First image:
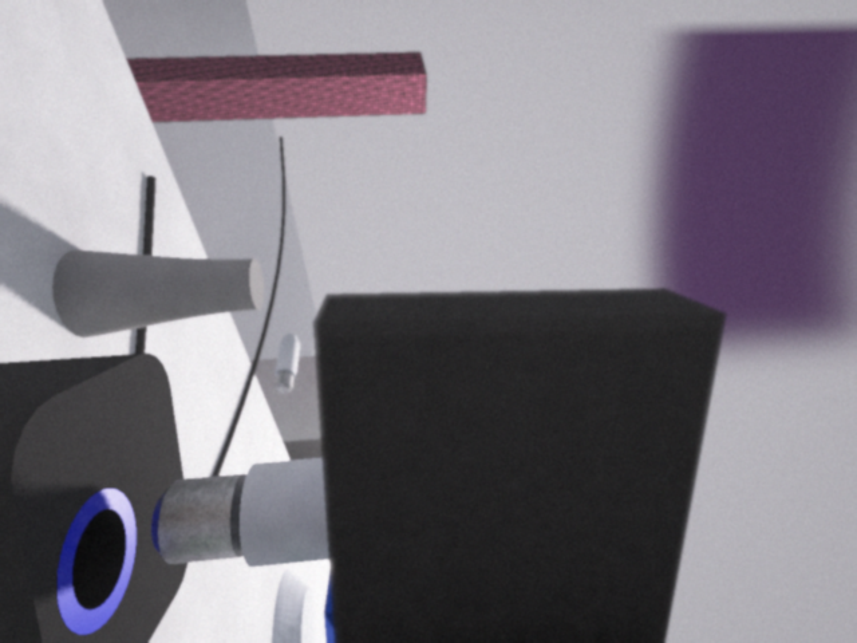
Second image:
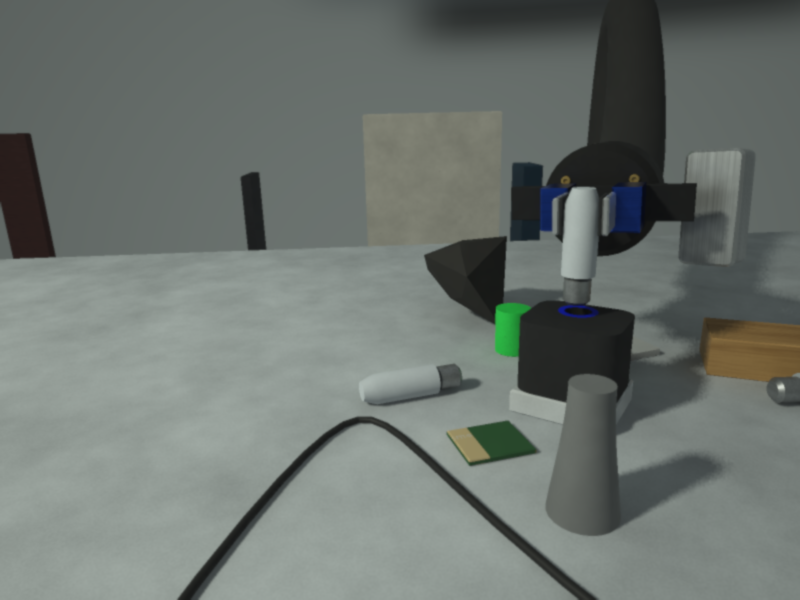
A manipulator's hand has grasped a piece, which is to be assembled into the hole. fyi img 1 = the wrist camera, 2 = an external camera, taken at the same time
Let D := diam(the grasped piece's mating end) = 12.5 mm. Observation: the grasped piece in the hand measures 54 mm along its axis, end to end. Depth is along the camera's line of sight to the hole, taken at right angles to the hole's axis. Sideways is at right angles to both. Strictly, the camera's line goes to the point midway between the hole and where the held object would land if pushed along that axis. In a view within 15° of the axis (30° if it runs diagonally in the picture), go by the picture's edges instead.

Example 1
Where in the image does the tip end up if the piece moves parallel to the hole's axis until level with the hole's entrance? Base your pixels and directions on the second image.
(575, 315)
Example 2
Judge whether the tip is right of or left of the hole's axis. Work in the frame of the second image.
Left
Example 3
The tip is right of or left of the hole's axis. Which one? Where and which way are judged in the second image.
Left
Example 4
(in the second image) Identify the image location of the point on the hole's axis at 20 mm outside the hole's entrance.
(580, 271)
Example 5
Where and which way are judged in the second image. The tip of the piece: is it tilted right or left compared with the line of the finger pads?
Left
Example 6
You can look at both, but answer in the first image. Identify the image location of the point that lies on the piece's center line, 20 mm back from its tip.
(292, 509)
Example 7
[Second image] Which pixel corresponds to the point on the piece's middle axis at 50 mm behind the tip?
(583, 197)
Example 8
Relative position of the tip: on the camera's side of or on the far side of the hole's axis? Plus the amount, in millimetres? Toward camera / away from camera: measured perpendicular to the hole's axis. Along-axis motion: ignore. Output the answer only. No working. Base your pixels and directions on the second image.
Camera's side, 7 mm
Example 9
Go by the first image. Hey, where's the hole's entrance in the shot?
(101, 557)
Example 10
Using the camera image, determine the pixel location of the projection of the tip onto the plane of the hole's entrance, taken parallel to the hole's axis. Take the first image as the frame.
(125, 525)
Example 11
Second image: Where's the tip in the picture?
(576, 303)
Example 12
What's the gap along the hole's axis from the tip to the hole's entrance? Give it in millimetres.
6 mm
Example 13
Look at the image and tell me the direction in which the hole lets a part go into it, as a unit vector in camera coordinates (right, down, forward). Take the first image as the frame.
[-1.00, 0.06, -0.07]
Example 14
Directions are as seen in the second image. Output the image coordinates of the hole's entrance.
(578, 311)
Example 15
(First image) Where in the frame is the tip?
(164, 521)
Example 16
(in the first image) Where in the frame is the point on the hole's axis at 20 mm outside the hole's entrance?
(243, 543)
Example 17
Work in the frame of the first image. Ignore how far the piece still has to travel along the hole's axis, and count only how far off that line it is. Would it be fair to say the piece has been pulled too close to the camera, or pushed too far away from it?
pushed
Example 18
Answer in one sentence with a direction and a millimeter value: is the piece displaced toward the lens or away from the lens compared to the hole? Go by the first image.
It is displaced 5 mm away from the lens.
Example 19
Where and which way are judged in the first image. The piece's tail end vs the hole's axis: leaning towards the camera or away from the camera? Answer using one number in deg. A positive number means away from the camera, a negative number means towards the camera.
0
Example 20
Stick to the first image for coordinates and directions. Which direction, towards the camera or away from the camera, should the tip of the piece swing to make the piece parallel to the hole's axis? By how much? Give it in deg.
0°
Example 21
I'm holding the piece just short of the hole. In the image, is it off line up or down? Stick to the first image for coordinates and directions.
up
